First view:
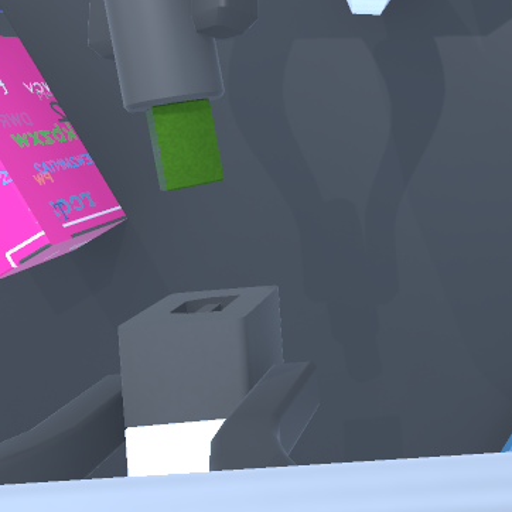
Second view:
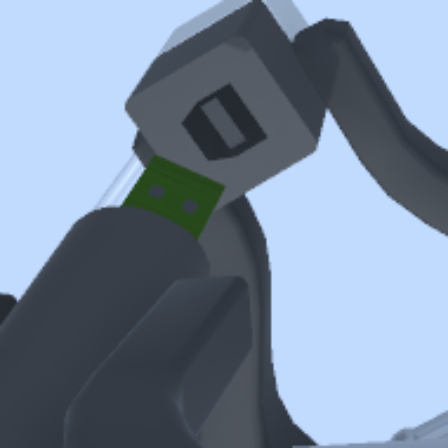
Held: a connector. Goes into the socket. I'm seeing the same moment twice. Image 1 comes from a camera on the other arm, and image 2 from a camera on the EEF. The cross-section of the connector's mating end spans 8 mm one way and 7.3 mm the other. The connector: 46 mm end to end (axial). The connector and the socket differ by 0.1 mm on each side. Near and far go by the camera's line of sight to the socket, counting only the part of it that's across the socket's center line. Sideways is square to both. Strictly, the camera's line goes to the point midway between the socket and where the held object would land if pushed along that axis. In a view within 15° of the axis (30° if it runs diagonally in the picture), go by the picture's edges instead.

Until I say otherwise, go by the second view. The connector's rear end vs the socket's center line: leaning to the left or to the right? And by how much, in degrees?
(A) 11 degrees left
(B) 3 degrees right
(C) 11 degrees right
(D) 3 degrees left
D
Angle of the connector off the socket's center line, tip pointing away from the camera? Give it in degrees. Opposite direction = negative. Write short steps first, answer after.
Tip at (177, 196)
30 mm back along its center line: (55, 404)
If it were straight, that would be at (89, 383)
The difference has a component of 32.5 px further from the camera
At about 11.53 px/mm, that's 32.5 / 11.53 = 2.8 mm
Its rear end leans asin(2.8 / 30) = 5° that way, so its tip points nearer to the camera
So: -5
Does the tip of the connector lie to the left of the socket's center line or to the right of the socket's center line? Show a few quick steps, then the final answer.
Tip at (177, 196), socket at (222, 126)
Gap along the axis ≈ 17.1 mm
Pushed straight in, it lands at (211, 125)
Its miss has a component of 9.8 px to the left
Scale that way ≈ 8.52 px/mm
Offset = 9.8 / 8.52 = 1.2 mm
So: Left
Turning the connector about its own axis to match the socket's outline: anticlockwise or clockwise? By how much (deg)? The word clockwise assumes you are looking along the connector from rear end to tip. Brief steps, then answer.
Across its tip, its midline runs from (142, 181) to (213, 212)
Matched to the socket, that would run from (156, 166) to (199, 226)
So it's rolled about 33° anticlockwise
So: 33 degrees clockwise
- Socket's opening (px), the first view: (204, 304)
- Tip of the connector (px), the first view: (191, 185)
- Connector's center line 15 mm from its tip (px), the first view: (172, 83)
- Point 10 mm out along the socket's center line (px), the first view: (199, 235)
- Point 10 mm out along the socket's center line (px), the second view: (204, 165)
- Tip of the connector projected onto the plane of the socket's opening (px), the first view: (199, 303)
